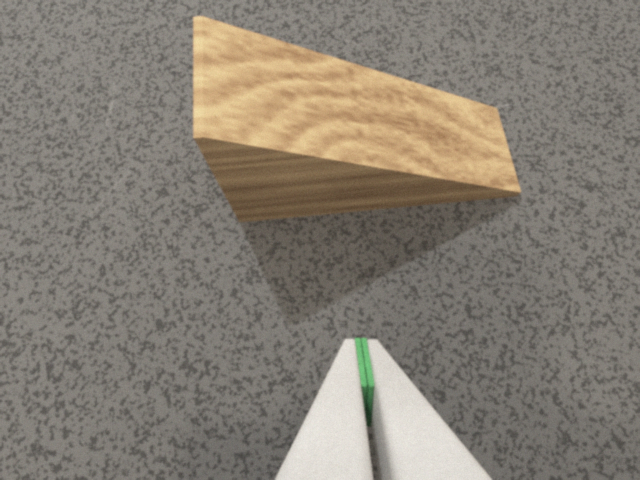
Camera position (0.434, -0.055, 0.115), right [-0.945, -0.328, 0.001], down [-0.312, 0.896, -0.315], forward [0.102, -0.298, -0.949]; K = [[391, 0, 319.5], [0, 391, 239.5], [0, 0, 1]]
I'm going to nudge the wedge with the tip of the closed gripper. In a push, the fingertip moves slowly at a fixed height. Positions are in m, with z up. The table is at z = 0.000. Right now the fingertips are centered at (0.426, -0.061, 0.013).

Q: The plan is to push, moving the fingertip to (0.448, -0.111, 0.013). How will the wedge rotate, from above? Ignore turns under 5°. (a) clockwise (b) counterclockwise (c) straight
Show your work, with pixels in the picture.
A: The push goes from (359, 357) to (338, 162).
In the picture, it goes mostly up.
The center of mass is at (335, 141). Projected to the push's height, it's at (334, 147).
The push's line passes through the center of mass.
Pushing up, through the center of mass, slides it with almost no turn.
Answer: c

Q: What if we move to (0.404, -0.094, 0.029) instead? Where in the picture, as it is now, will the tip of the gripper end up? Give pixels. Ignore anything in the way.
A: (502, 244)
